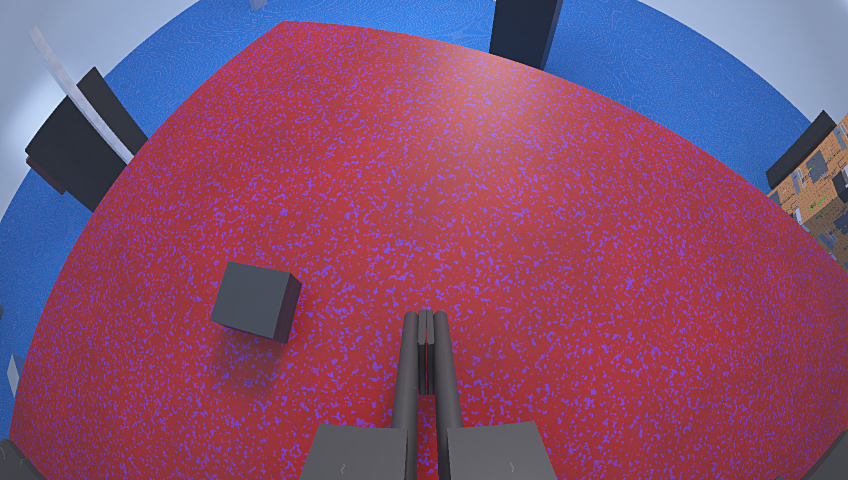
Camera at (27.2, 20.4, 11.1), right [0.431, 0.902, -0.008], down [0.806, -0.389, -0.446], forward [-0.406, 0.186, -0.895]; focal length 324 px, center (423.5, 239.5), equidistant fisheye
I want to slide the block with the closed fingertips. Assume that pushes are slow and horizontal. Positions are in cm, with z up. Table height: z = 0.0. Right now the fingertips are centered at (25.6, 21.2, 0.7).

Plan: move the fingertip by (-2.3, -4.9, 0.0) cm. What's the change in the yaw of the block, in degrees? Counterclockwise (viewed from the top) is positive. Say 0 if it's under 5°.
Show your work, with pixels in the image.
The push goes from (425, 334) to (271, 329).
In the image, it goes mostly left.
The center of mass is at (255, 302).
The push's line passes below the center of mass.
Pushing left, below the center of mass, turns it clockwise.
Answer: -16
